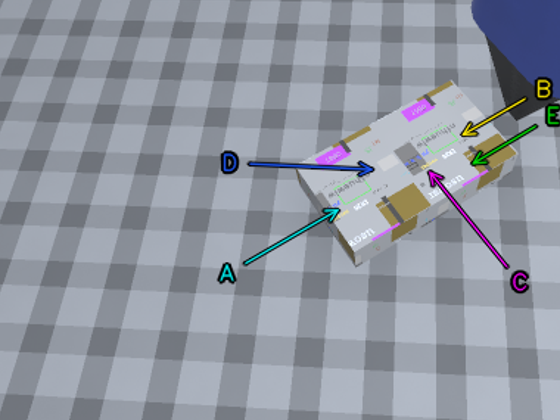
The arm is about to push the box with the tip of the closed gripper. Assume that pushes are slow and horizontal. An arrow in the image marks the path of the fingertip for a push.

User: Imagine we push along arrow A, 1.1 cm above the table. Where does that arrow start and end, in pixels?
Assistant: From (245, 263) to (337, 210)

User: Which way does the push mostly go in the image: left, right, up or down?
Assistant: right

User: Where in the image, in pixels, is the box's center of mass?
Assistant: (405, 169)

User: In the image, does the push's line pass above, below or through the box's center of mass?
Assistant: Through it

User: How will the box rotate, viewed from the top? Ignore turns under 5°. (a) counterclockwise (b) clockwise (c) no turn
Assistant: c
